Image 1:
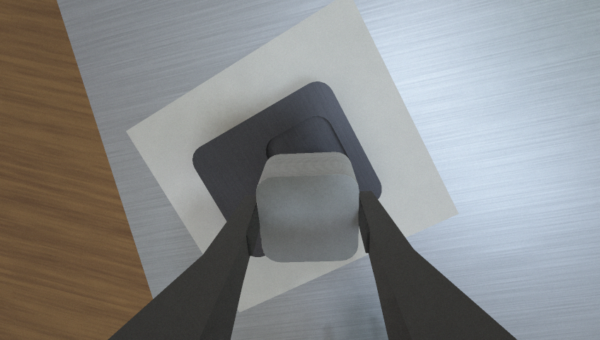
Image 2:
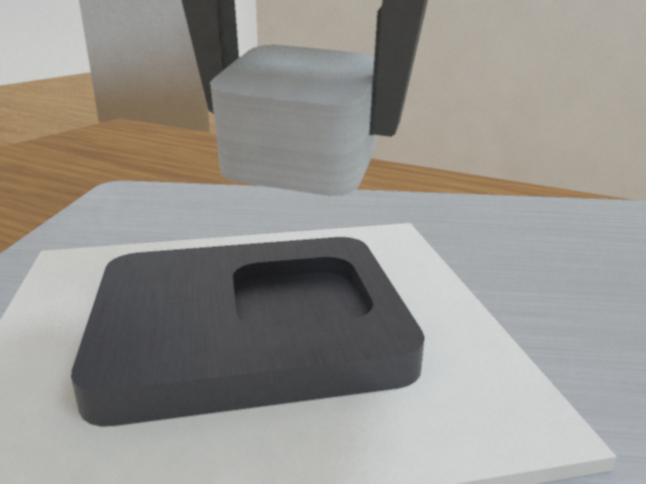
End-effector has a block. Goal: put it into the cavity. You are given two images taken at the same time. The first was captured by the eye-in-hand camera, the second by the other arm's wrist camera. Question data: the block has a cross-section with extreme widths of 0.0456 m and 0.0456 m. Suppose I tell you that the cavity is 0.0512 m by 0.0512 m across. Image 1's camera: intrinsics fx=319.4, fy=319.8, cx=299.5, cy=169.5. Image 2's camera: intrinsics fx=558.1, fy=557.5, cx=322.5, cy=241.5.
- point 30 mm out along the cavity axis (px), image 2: [298, 217]
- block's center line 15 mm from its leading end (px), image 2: [301, 113]
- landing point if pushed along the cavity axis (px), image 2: [303, 300]
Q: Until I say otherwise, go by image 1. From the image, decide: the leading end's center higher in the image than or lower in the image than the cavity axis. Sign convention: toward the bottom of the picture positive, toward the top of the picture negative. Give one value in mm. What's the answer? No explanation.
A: 8
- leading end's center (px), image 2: [302, 155]
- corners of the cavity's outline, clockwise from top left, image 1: [259, 145], [323, 109], [357, 174], [294, 206]
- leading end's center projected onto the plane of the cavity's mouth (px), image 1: [314, 171]
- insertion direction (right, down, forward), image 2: [-0.01, 0.91, 0.42]
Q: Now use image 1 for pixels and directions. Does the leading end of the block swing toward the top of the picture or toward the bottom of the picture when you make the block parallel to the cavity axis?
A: down
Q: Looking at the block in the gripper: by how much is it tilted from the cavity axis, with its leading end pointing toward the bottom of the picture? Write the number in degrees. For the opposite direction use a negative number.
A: -11
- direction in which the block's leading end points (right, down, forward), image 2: [-0.01, 0.81, 0.59]
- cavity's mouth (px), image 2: [299, 288]
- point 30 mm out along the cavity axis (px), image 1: [304, 167]
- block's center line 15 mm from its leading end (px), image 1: [308, 206]
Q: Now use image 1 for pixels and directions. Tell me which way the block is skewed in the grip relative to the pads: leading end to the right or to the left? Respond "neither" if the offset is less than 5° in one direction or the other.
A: neither
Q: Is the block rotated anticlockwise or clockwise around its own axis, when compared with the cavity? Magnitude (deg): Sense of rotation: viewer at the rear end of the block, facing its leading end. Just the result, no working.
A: 27° clockwise
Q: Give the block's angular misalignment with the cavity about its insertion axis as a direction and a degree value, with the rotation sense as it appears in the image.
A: clockwise 27 deg
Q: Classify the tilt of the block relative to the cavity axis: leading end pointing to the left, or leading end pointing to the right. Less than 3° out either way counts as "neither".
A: left
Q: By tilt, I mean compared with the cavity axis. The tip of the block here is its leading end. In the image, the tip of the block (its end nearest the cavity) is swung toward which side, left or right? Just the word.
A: left
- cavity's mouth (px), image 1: [308, 159]
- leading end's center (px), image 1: [308, 192]
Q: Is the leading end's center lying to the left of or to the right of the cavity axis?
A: right
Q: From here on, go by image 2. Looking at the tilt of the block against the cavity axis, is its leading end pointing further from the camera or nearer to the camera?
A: further
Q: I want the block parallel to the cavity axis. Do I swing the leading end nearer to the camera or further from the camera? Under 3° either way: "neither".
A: nearer
